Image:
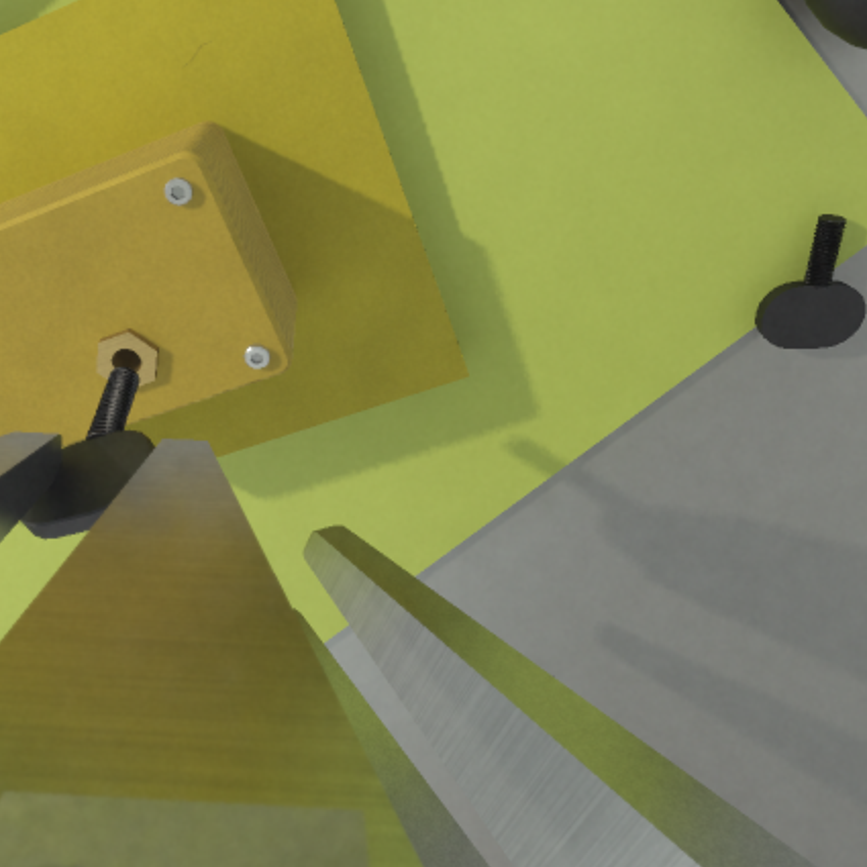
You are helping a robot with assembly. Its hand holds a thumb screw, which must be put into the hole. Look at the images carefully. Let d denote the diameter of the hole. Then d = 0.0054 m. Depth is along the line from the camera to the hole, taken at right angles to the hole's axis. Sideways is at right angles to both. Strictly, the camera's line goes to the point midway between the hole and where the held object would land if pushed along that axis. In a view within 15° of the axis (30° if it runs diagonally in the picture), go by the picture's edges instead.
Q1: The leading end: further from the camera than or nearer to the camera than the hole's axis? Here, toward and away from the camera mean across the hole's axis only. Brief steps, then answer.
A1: Leading end at (125, 377), hole at (126, 362)
Gap along the axis ≈ 11.3 mm
Pushed straight in, it lands at (140, 344)
Its miss has a component of 21.7 px nearer to the camera
Scale that way ≈ 4.91 px/mm
Offset = 21.7 / 4.91 = 4.4 mm
So: nearer
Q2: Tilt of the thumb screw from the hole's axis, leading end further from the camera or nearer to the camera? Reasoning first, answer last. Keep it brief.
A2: If it were straight, the thumb screw would be seen about 33° from end-on
It's seen about 45° from end-on
Its tail end leans 45 - 33 = 12° further from the camera, so its leading end points nearer to the camera
So: nearer
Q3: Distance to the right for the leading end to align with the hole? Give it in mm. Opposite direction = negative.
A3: -0.9
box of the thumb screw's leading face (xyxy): [110, 366, 139, 388]
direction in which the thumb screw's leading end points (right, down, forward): [0.05, -0.58, 0.82]
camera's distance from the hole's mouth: 14.0 cm
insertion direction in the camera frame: [0.03, -0.40, 0.92]
